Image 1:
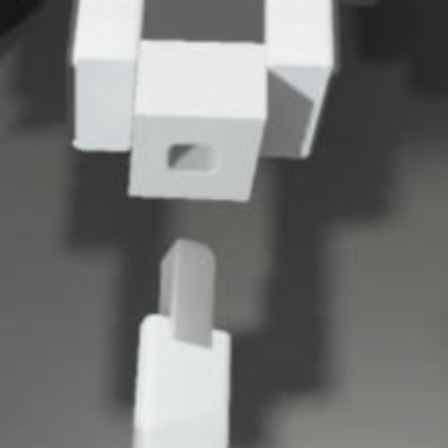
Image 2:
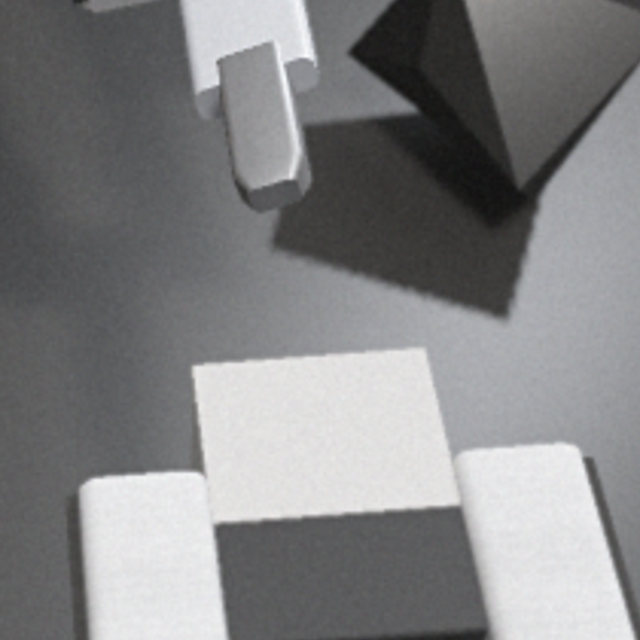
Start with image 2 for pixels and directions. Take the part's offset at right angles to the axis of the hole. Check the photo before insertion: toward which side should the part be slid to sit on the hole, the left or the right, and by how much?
The left, 1.1 mm

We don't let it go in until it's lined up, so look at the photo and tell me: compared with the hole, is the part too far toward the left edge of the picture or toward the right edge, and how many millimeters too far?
Toward the right edge, 1.1 mm

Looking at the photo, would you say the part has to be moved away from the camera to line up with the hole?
Yes
